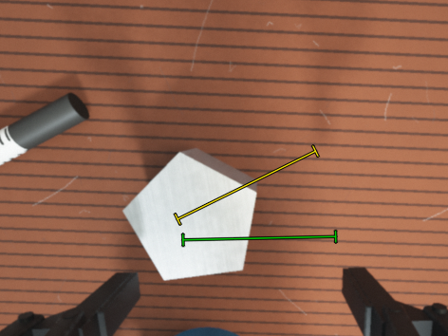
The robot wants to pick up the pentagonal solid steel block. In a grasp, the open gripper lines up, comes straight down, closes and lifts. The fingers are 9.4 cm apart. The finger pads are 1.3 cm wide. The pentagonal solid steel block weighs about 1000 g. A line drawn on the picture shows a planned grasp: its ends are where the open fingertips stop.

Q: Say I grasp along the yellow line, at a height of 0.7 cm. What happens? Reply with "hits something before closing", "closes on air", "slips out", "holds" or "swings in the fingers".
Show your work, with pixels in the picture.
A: Open fingertips: [177, 219] and [315, 151]
Way in: a finger hits the pentagonal solid steel block at [166, 246].
Answer: hits something before closing
